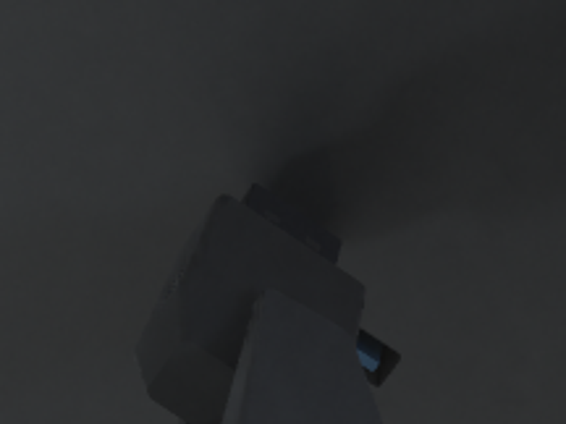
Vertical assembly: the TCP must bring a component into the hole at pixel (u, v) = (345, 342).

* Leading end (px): (288, 225)
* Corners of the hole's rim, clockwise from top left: (312, 295), (403, 356), (378, 389), (287, 328)
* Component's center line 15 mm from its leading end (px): (269, 282)
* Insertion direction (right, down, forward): [0.13, -0.20, 0.97]
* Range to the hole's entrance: 21.2 cm
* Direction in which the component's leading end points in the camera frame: [0.13, -0.20, 0.97]
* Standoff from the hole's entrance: 2.7 mm
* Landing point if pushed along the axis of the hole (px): (291, 216)
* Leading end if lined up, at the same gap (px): (343, 353)
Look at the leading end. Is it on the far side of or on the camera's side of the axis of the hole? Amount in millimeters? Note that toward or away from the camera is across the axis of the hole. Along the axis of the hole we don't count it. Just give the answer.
Camera's side, 13.2 mm
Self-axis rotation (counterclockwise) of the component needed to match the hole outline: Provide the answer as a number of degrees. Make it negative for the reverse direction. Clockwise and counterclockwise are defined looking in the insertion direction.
0
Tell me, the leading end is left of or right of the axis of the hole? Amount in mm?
Left, 9.6 mm
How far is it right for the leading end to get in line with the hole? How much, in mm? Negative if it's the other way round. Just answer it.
+9.6
